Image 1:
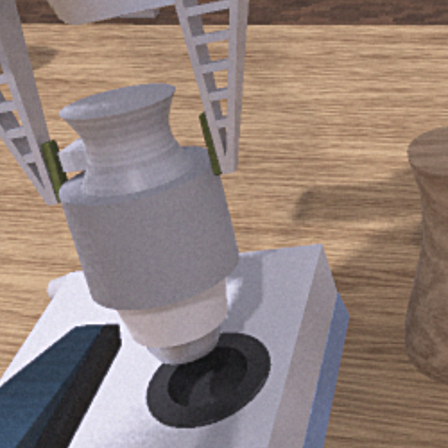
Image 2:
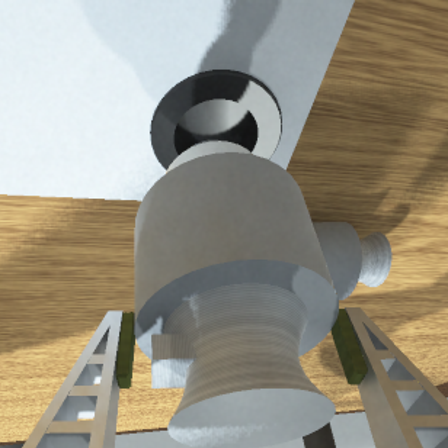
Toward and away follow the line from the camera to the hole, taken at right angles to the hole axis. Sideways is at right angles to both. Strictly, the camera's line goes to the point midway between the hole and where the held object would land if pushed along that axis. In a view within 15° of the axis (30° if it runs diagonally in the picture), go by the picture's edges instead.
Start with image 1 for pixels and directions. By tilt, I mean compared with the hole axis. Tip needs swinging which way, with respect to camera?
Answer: Away from the camera.

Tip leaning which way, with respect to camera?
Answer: Toward the camera.

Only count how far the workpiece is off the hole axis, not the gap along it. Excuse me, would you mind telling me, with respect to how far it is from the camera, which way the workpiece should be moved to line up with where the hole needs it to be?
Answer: Nearer the camera

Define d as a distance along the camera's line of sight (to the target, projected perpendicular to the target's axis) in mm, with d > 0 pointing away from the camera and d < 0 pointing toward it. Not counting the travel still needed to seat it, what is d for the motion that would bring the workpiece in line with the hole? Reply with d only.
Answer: -1.1

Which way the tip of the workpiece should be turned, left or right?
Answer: It should be turned to the right.

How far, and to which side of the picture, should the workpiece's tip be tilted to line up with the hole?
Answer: 7° to the right

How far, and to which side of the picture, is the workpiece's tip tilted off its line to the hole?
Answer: 7° to the left

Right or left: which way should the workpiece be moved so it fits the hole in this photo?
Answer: right

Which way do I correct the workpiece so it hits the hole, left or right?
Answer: right

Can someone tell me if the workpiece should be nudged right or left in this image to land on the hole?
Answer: It should be nudged right.
